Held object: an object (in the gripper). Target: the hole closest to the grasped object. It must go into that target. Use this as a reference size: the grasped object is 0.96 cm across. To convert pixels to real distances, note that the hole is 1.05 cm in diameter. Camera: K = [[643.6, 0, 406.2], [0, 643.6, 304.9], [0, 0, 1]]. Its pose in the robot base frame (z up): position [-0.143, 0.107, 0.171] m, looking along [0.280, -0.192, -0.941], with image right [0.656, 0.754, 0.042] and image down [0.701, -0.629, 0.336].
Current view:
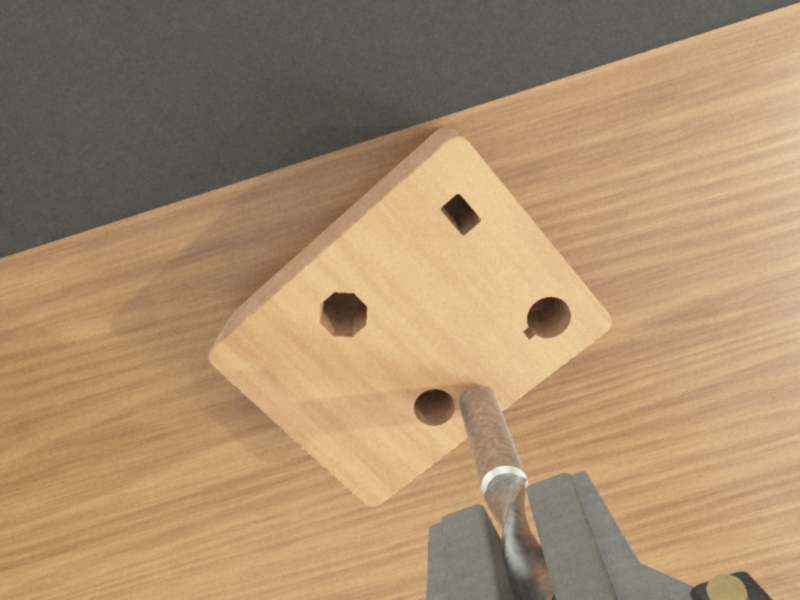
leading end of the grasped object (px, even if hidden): [477, 399]
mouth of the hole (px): [434, 407]
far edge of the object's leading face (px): [479, 412]
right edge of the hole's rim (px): [454, 403]
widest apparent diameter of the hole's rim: 41 px
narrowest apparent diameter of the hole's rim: 36 px
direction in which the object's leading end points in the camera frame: [-0.07, -0.39, 0.92]
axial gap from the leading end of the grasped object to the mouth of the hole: 0.4 mm
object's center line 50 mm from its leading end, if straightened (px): [517, 532]
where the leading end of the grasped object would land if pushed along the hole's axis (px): [476, 398]
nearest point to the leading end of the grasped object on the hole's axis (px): [434, 408]
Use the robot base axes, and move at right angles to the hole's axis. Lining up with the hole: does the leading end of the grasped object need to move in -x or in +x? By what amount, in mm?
-x, 5.4 mm
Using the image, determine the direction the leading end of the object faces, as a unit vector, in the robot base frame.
[-0.06, 0.02, -1.00]
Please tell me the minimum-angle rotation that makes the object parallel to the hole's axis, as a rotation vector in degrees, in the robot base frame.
[-1, -4, 0]
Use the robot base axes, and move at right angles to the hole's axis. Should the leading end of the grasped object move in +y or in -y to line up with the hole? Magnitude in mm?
-y, 9.6 mm
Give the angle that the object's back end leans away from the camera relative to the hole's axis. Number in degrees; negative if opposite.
4
